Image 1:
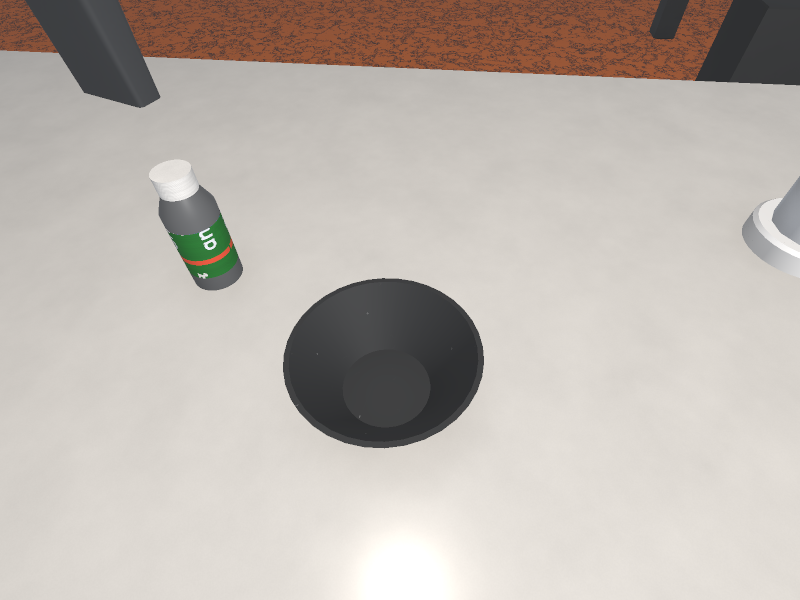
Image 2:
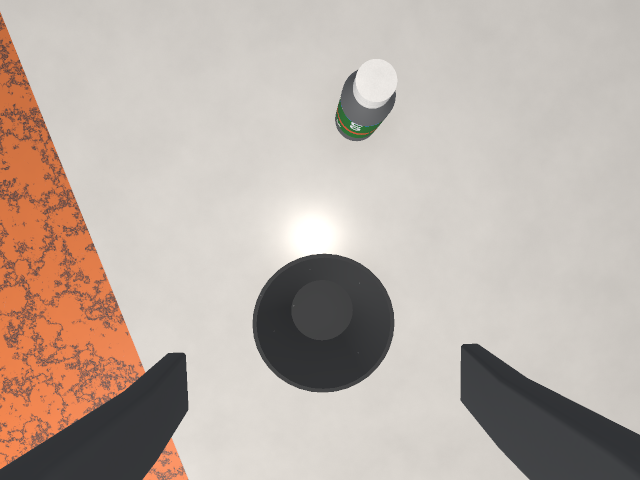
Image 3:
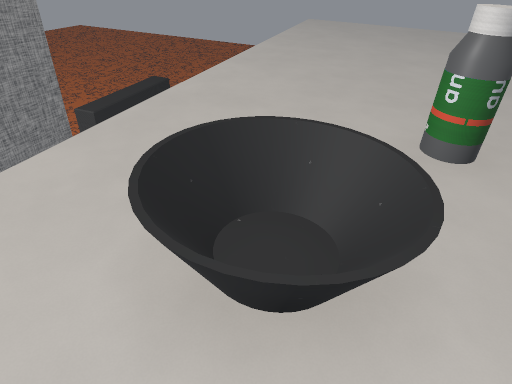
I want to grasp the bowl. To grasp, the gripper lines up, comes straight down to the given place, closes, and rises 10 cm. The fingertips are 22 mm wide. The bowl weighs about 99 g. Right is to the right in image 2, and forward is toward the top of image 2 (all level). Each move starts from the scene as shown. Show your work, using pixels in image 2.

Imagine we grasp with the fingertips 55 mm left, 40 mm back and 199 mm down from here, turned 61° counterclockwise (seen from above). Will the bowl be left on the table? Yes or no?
Open fingertips: (231, 366) and (281, 273)
Their height above the table: 22 mm
Way in: a finger hits the bowl at (277, 277).
Answer: Yes

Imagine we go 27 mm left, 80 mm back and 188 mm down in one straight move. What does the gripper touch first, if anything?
Path of the gripper's tip: (325, 377) to (286, 367)
Height above the table: 221 mm to 33 mm
After 196 mm, a finger hits the bowl at (350, 377).
Answer: The bowl

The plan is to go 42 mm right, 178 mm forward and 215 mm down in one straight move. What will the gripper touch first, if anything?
Path of the gripper's tip: (325, 377) to (360, 83)
Height above the table: 221 mm to 6 mm
After 270 mm, the body of the gripper hits the bottle at (375, 59).
Answer: The bottle
